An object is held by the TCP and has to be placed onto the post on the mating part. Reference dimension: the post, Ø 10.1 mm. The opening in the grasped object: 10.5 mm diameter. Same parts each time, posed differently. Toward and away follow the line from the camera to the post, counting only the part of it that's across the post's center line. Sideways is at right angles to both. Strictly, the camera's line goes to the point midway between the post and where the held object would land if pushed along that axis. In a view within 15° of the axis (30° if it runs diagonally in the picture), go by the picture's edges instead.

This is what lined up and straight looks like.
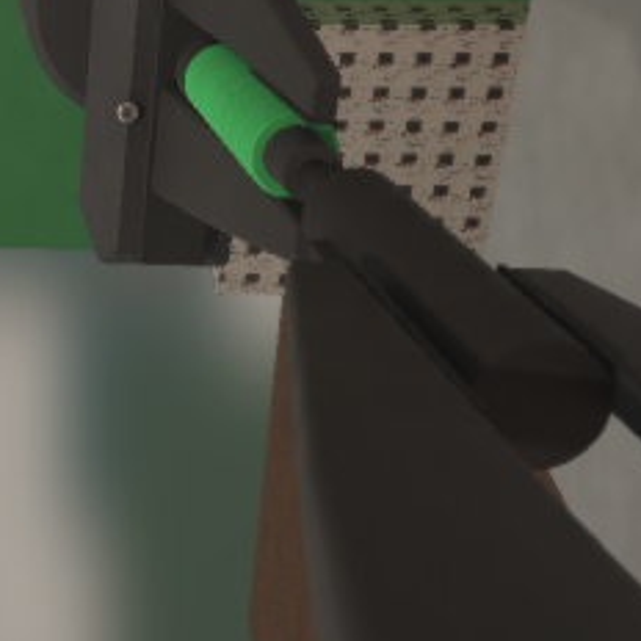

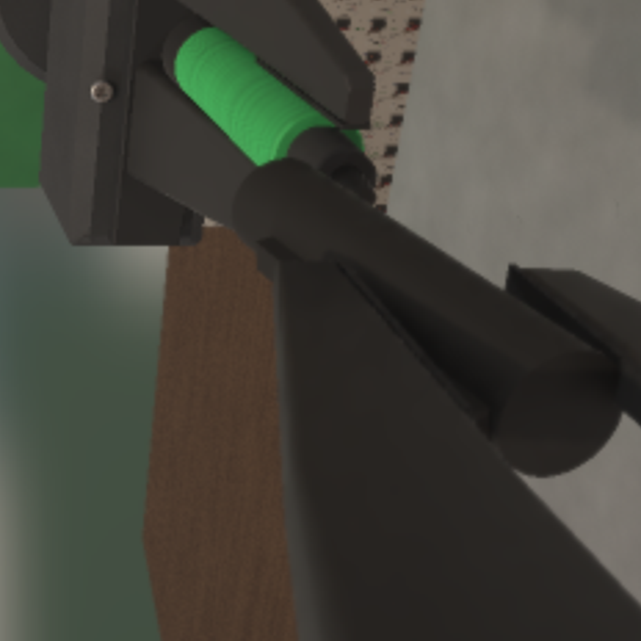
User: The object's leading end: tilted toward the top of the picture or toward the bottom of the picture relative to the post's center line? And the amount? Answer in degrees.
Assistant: Down, 6°
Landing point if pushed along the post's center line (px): (274, 201)
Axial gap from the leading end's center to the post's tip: 1.1 mm

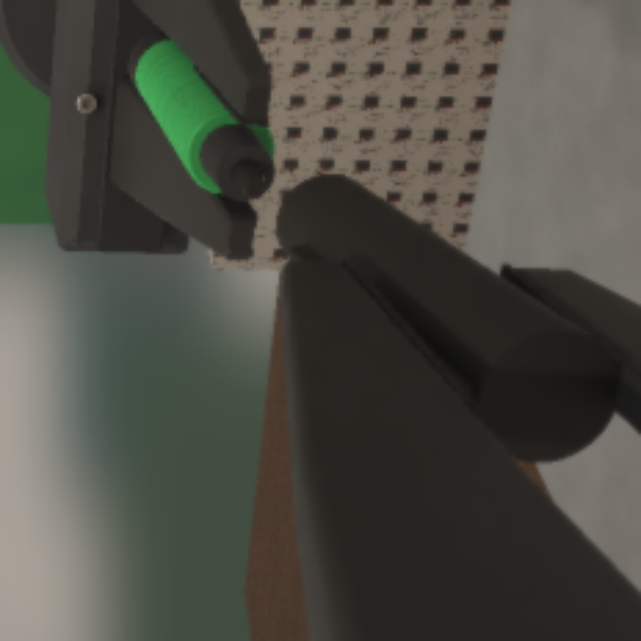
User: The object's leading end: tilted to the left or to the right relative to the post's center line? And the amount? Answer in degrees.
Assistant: Left, 5°
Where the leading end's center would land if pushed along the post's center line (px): (292, 183)
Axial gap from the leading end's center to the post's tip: 16.5 mm

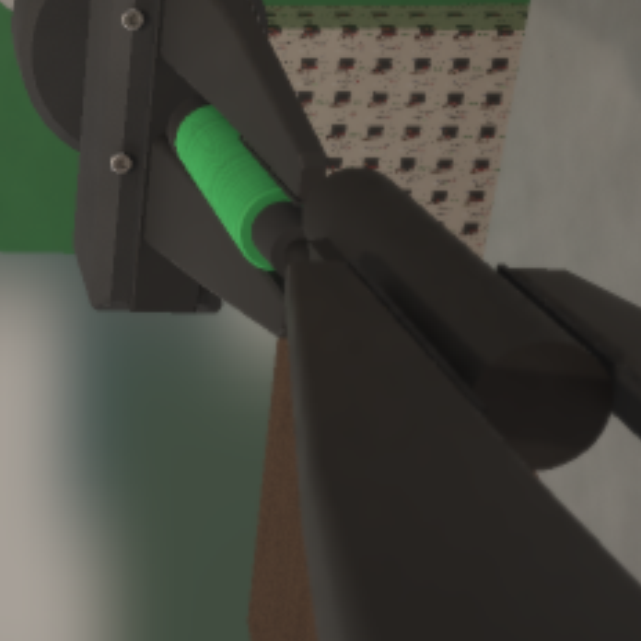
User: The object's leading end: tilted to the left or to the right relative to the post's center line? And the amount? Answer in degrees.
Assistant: 0°
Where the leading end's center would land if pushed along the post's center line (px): (330, 191)
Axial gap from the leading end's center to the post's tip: 10.1 mm

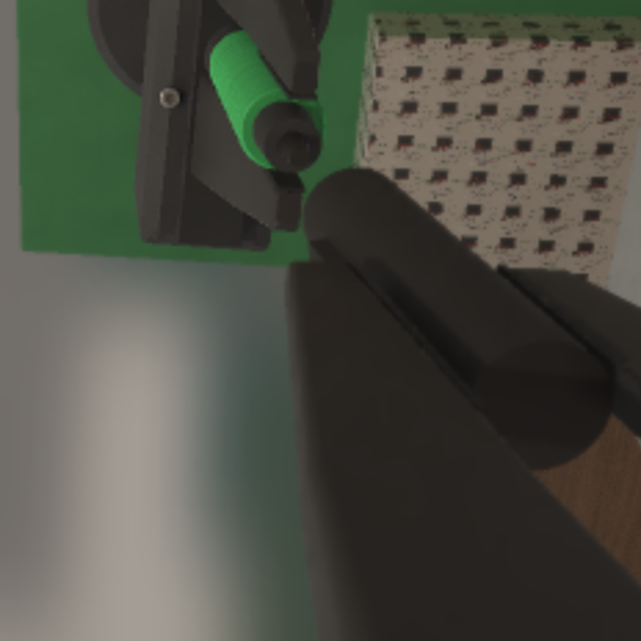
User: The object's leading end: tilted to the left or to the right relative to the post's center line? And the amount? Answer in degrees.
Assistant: Left, 5°
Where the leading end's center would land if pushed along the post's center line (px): (320, 164)
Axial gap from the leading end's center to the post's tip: 25.1 mm

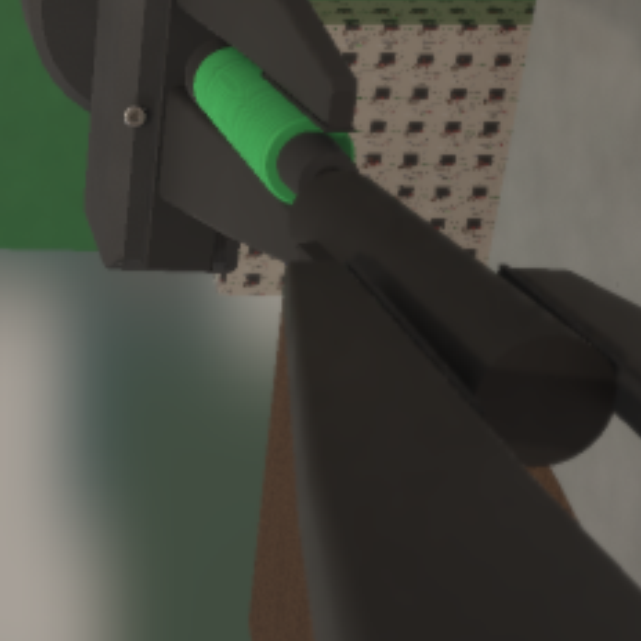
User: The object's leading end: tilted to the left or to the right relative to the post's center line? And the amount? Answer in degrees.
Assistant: Left, 2°
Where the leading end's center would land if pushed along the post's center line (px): (324, 204)
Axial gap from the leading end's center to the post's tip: 6.0 mm

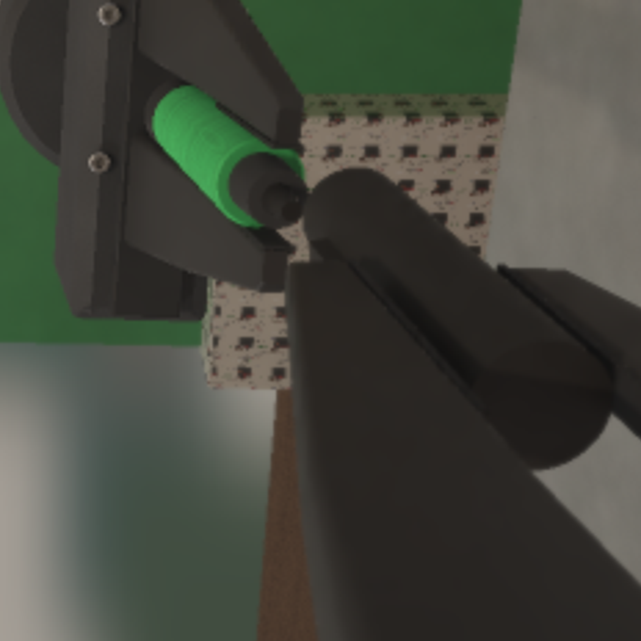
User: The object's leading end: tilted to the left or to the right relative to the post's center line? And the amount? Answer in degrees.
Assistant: 0°
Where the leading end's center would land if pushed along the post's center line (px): (336, 202)
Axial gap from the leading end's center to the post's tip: 7.0 mm

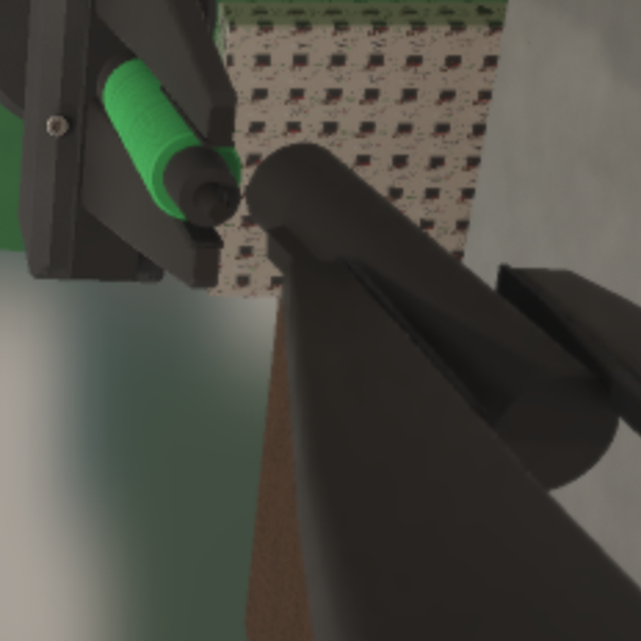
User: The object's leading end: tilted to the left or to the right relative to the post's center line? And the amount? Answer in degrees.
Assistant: Left, 11°
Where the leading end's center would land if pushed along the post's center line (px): (283, 177)
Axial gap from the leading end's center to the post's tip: 5.0 mm
